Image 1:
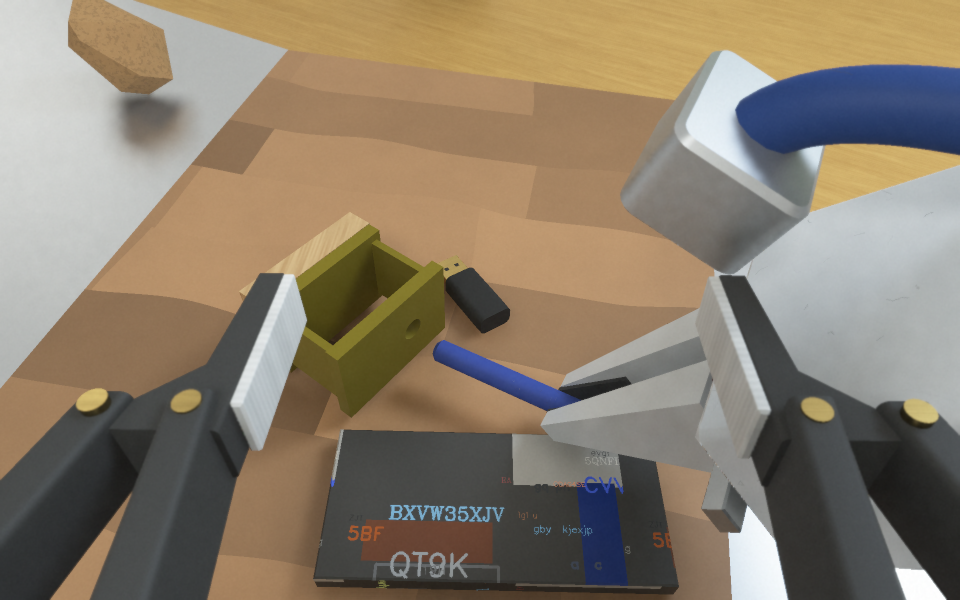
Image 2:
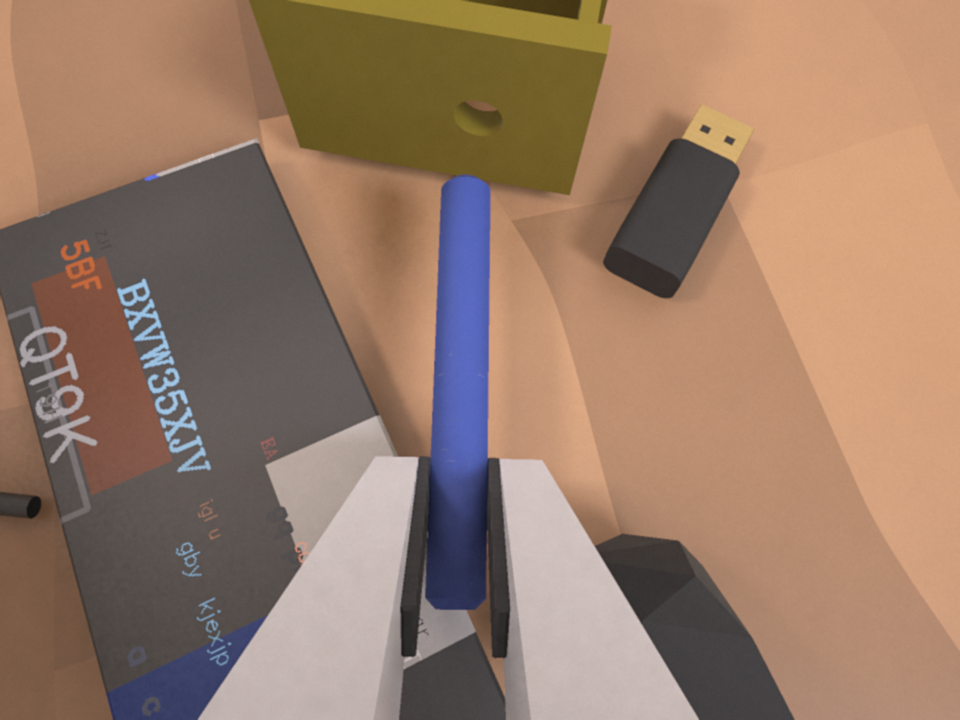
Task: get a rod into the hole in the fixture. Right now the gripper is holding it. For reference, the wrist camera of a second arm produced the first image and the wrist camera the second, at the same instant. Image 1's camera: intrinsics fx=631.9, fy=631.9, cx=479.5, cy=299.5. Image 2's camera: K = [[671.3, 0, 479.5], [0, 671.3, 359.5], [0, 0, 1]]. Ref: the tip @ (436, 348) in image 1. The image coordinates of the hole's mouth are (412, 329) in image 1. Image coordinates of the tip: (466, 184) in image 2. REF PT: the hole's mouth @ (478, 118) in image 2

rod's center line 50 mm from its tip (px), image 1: (558, 403)
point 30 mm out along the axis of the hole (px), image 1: (475, 368)
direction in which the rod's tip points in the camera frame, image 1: [-0.89, -0.37, 0.28]
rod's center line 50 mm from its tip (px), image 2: (458, 471)
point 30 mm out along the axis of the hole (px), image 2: (442, 268)
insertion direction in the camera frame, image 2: [0.19, -0.92, 0.35]
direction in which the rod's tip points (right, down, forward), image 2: [0.01, -0.94, 0.34]
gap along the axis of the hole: 11 mm
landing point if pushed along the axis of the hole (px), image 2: (478, 131)
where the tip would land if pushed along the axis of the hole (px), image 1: (413, 334)

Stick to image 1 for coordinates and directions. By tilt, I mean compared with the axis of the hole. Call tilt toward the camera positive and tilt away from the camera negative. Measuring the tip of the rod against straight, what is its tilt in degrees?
+6°

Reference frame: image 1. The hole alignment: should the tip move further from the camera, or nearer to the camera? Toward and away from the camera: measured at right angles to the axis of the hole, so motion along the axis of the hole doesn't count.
nearer

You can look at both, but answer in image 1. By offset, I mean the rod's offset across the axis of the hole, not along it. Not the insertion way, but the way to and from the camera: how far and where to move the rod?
3 mm closer to the camera
